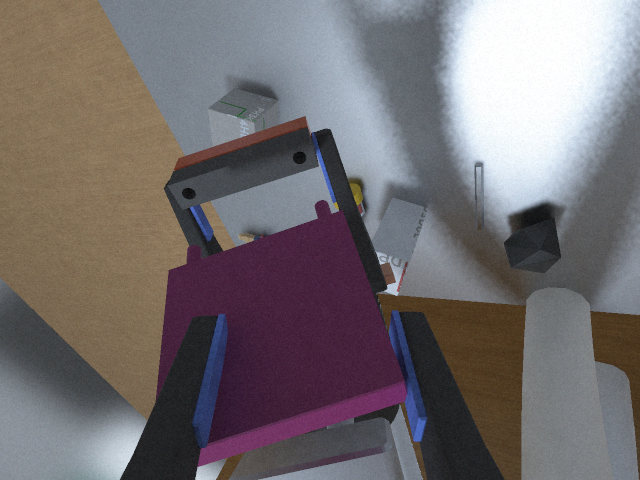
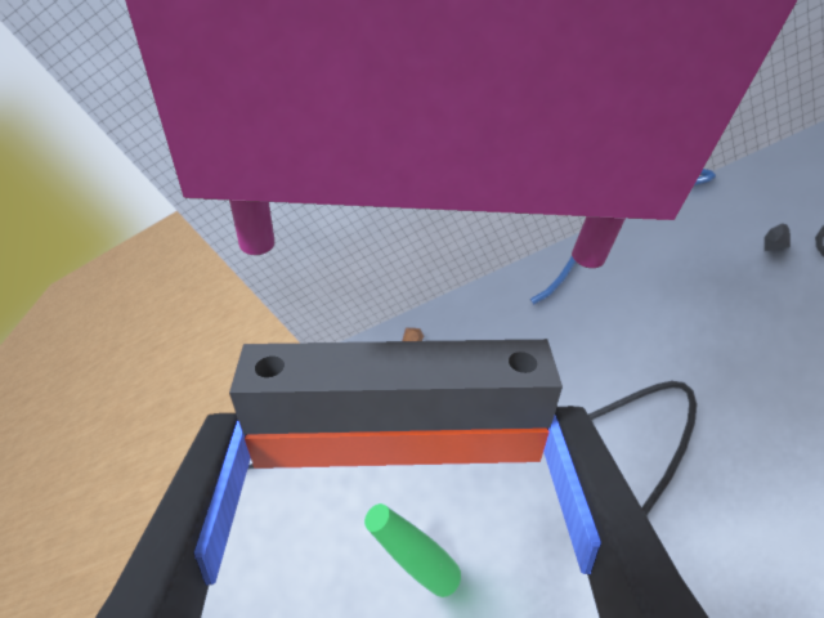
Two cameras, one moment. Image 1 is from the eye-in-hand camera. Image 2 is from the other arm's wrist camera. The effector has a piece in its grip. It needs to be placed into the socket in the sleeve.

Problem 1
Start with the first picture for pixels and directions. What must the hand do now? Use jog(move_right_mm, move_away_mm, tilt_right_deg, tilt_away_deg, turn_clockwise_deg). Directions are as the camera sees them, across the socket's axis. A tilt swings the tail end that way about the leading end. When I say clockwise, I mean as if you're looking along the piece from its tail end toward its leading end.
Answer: jog(-6.4, -3.2, -6, -5, 0)
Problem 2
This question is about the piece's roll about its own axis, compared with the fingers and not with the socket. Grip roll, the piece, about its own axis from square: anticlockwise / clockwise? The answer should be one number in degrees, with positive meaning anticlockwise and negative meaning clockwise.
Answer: 16.4
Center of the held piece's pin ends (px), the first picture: [257, 226]
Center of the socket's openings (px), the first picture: [243, 176]
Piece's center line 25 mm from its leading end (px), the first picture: [263, 280]
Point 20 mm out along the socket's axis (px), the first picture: [240, 203]
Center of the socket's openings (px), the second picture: [397, 364]
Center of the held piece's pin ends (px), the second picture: [426, 253]
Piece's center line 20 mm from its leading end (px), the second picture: [442, 124]
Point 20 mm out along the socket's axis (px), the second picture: [395, 280]
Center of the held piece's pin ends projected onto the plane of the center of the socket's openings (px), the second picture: [421, 387]
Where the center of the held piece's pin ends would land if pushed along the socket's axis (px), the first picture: [259, 184]
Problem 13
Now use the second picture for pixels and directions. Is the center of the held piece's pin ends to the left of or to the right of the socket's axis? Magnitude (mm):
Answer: 4.6 mm right
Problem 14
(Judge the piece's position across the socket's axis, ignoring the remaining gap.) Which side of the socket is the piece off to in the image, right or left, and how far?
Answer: Right, 4.6 mm
